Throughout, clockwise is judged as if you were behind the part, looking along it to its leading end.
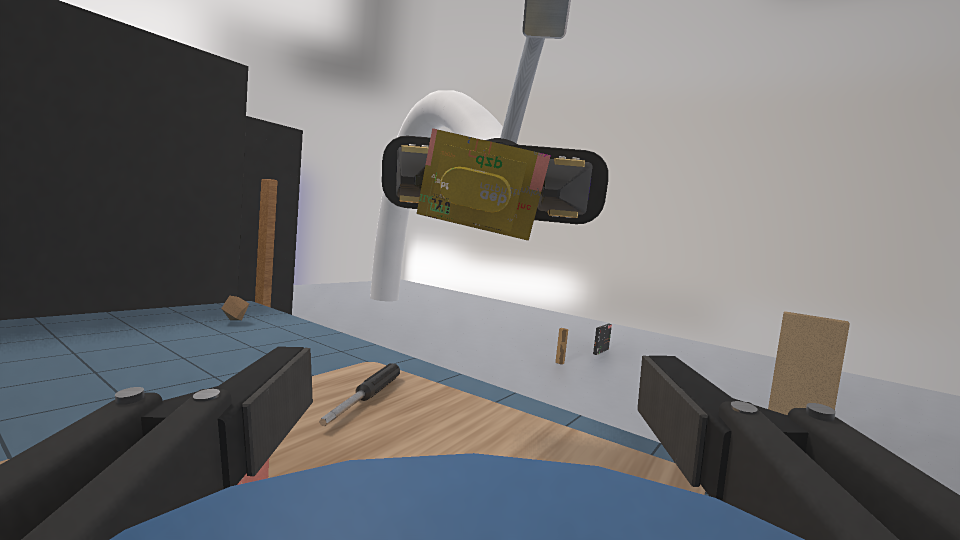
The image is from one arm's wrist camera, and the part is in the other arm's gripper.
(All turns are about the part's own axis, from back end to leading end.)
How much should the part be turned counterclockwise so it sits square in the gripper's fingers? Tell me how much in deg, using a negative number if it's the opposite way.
-8
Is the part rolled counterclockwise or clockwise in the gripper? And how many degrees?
Counterclockwise, 8 deg
